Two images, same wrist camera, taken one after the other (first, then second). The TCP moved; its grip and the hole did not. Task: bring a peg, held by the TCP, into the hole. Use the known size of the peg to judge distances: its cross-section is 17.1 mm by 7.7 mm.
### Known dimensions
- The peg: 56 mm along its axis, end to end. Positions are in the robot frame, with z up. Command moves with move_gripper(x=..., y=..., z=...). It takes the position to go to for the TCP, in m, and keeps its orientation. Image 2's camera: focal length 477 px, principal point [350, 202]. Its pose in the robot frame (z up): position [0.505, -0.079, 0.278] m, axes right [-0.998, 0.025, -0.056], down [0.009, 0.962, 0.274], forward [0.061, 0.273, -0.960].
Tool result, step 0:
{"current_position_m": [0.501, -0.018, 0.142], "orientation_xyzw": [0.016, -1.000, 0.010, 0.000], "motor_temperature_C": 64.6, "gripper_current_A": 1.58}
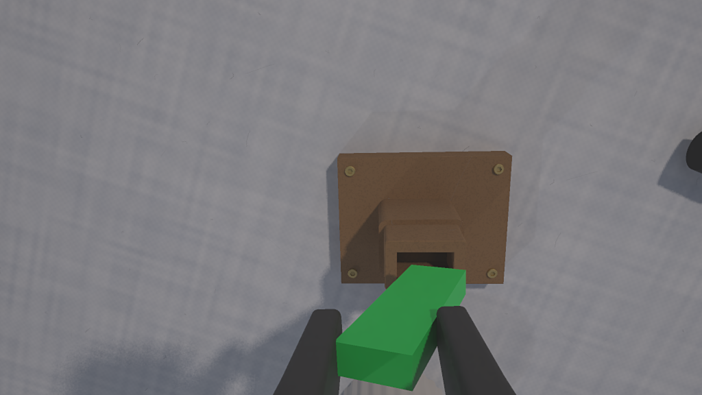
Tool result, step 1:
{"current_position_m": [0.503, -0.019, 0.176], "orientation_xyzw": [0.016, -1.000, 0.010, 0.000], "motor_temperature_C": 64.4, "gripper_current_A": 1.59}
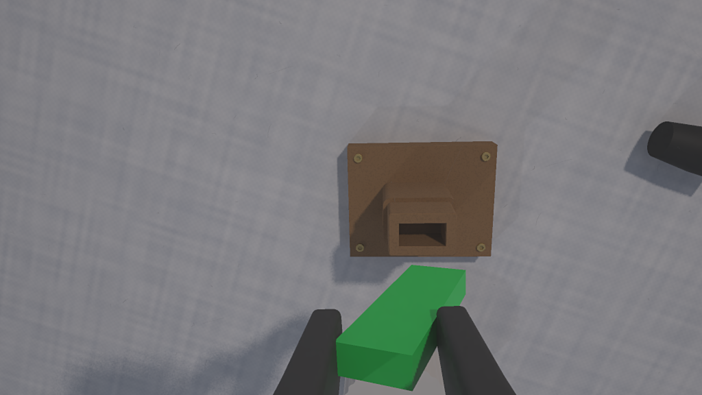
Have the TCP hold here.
move_gripper(x=0.503, y=-0.019, z=0.176)
